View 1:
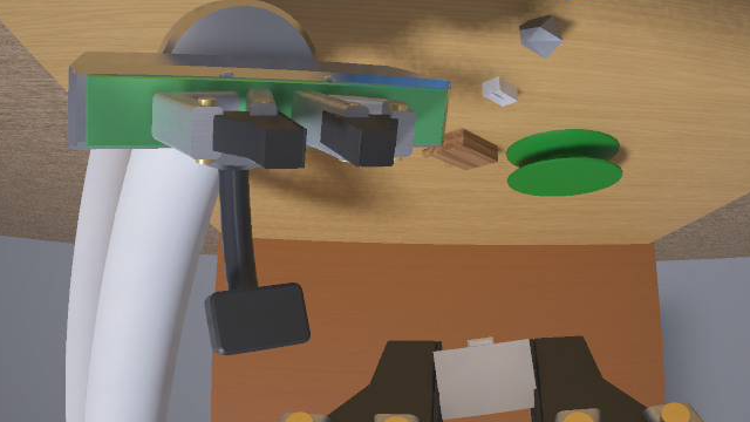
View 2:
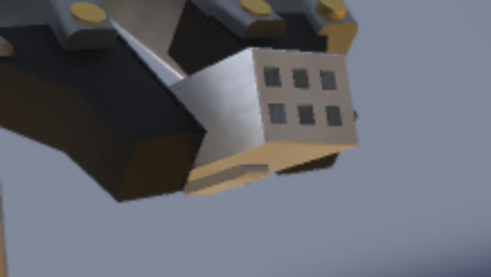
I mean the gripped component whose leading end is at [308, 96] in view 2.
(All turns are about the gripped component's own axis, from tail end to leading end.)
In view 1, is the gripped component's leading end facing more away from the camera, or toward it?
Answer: away
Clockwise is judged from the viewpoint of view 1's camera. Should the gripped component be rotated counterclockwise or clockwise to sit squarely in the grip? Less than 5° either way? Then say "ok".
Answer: clockwise
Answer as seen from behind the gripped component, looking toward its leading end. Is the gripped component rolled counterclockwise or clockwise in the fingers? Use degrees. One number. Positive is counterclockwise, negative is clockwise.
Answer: 7
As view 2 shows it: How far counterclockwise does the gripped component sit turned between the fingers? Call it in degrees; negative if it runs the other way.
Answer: -7
